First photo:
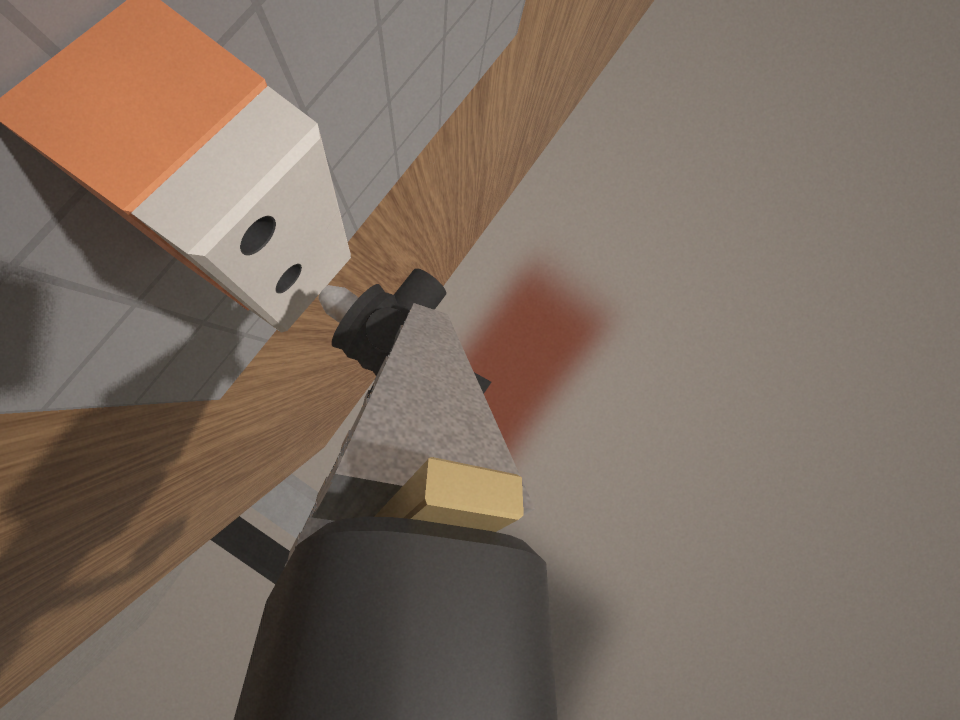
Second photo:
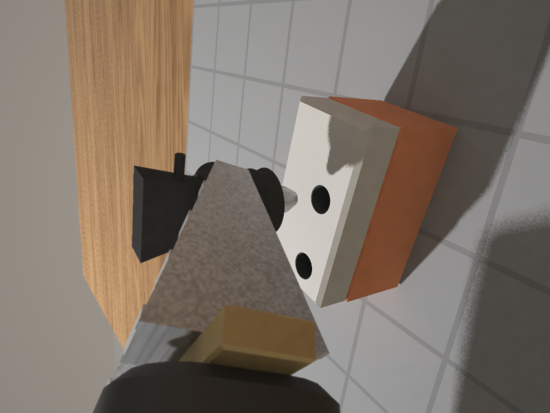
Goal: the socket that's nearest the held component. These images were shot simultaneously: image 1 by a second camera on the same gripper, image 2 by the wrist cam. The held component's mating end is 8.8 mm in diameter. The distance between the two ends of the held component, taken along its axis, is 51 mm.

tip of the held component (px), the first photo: [324, 292]
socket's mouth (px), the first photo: [288, 278]
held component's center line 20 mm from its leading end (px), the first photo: [384, 335]
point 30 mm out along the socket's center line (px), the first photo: [379, 344]
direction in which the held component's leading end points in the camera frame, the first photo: [-0.81, -0.58, -0.04]
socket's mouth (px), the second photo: [320, 199]
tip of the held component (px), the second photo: [293, 198]
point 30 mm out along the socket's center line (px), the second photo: [243, 207]
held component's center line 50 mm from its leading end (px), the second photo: [139, 215]
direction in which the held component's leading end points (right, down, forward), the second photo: [0.83, -0.10, 0.54]
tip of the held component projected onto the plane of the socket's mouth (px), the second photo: [315, 195]
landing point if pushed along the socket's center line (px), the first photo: [295, 271]
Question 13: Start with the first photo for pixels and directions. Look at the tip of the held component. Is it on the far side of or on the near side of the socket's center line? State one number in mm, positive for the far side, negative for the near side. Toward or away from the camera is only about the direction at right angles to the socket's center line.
0.4
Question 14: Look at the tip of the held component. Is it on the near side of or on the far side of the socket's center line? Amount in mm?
far side, 0.4 mm
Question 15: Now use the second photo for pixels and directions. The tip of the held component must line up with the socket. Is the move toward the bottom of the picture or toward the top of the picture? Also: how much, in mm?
down, 1.4 mm
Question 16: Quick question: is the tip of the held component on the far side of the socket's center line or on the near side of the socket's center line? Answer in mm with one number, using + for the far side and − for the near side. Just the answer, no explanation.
2.3
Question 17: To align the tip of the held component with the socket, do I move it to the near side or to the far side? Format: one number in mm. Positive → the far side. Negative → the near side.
-2.3
